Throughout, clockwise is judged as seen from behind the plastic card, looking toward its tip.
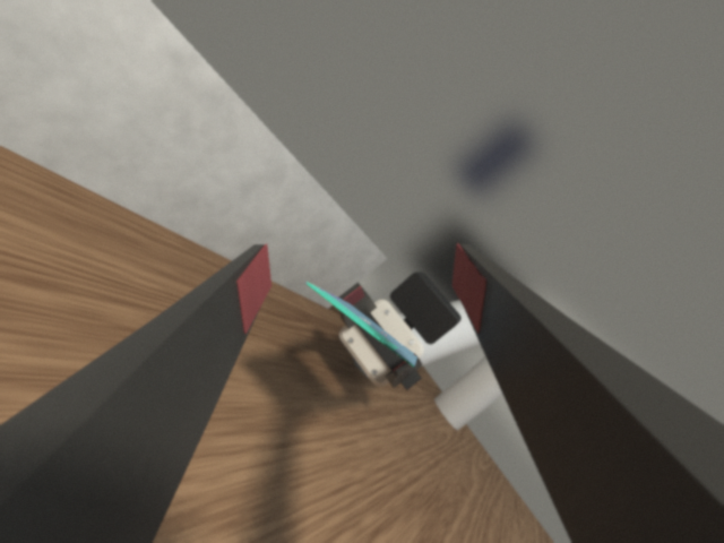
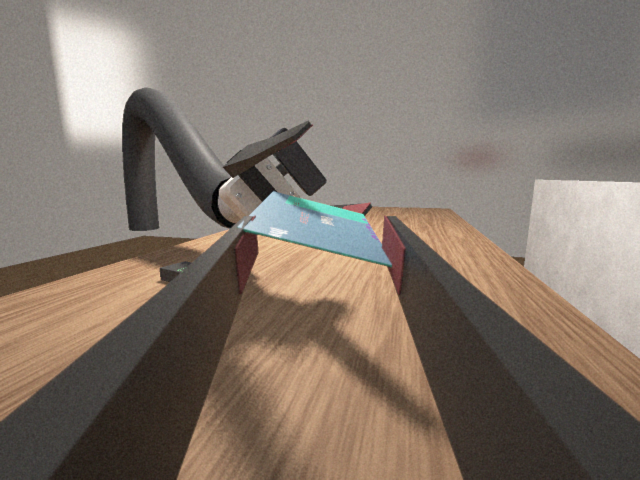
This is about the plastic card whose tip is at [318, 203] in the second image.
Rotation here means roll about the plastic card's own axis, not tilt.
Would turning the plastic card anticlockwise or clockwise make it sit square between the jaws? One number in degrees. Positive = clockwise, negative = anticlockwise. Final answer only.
-14
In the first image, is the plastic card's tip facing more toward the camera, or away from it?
Toward
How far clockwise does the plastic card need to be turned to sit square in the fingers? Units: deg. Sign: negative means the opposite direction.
-14
